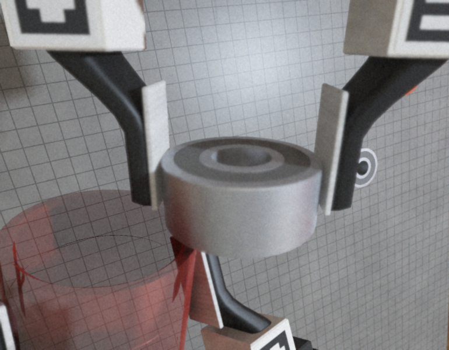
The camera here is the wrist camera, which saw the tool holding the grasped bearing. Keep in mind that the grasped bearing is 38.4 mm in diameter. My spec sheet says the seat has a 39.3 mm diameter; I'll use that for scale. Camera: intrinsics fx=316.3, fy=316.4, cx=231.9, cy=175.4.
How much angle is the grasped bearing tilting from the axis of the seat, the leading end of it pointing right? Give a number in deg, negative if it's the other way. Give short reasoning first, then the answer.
Leading end at (240, 213)
10 mm back along its center line: (241, 177)
If it were straight, that would be at (246, 177)
The difference has a component of 4.9 px left
At about 3.94 px/mm, that's 4.9 / 3.94 = 1.2 mm
Its rear end leans asin(1.2 / 10) = 7° that way, so its leading end points right
Final answer: +7
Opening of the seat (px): (106, 228)
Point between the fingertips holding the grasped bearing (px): (240, 197)
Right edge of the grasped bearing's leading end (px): (310, 210)
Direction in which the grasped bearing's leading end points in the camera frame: [-0.02, 0.93, 0.37]
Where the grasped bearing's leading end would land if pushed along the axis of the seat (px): (236, 236)
